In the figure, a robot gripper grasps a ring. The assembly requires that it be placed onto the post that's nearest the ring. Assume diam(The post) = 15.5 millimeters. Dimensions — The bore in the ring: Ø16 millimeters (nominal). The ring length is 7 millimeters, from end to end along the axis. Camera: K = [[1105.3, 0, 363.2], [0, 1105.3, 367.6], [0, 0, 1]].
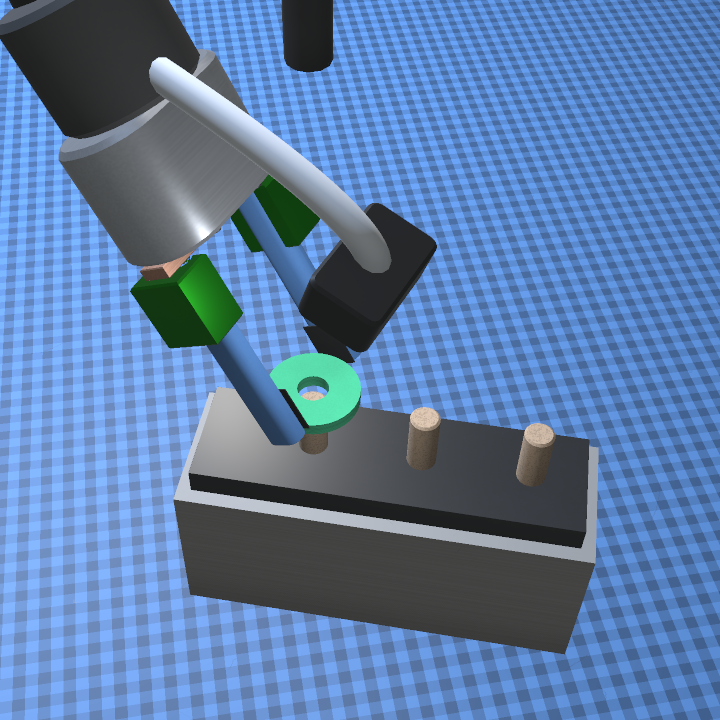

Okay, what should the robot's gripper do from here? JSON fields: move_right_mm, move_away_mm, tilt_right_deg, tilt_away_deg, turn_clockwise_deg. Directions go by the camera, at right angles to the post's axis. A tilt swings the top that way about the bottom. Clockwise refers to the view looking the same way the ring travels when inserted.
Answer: {"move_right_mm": -0.2, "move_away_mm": 0.1, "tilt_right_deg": 0, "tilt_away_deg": 0, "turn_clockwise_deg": 0}
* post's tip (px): [313, 401]
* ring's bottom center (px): [313, 397]
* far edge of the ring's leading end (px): [312, 362]
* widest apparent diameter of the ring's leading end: 95 px
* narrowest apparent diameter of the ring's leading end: 72 px
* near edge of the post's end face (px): [313, 411]
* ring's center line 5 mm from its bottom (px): [313, 391]
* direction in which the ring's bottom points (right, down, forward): [-0.02, 0.67, 0.74]
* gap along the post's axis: 3.2 mm
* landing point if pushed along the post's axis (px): [313, 401]
